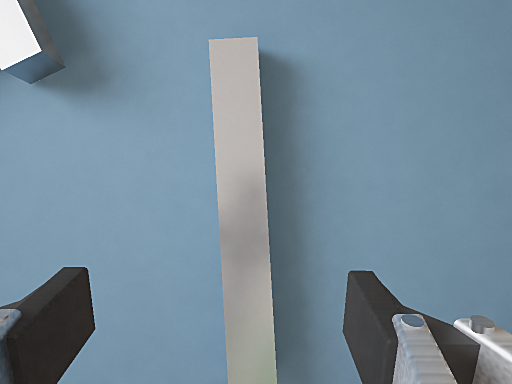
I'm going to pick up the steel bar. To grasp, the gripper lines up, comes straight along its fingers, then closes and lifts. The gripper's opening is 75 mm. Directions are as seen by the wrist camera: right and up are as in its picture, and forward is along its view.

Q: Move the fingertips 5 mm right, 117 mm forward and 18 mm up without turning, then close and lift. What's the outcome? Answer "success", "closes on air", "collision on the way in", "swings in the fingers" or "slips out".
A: success

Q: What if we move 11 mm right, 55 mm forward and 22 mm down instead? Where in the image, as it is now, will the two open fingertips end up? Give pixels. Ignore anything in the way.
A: (175, 308) and (338, 310)

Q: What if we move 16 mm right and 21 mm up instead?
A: (146, 229) and (398, 232)
